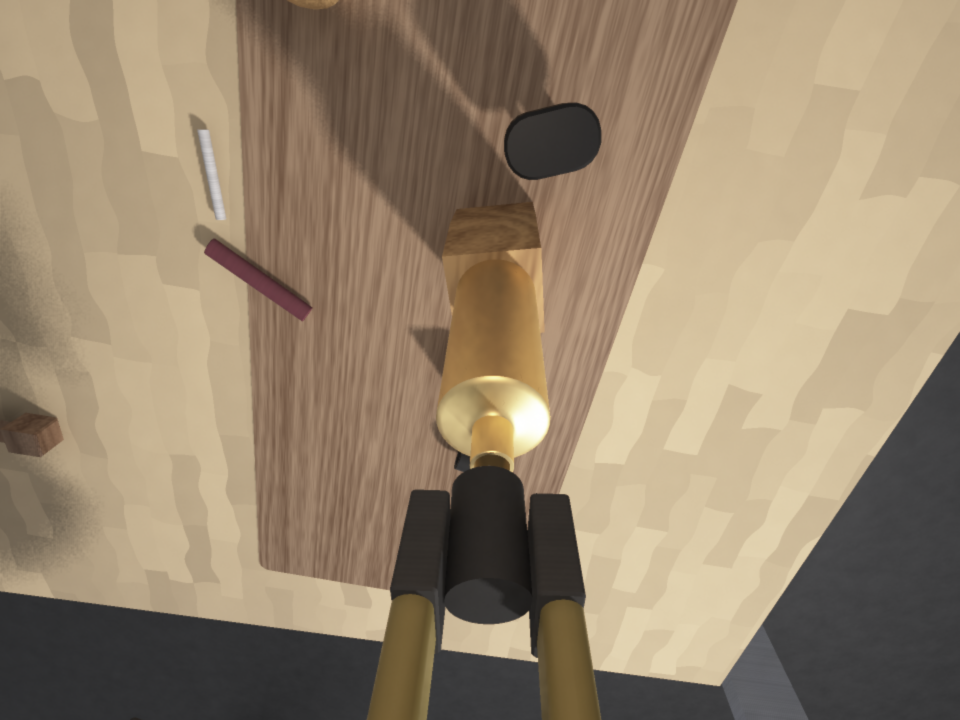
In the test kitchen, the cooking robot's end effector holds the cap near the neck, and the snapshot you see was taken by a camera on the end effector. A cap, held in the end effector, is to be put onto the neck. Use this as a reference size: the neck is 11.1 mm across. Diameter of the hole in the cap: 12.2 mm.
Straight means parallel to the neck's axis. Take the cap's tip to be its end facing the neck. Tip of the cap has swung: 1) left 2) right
1
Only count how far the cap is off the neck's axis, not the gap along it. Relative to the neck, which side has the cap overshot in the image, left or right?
Left
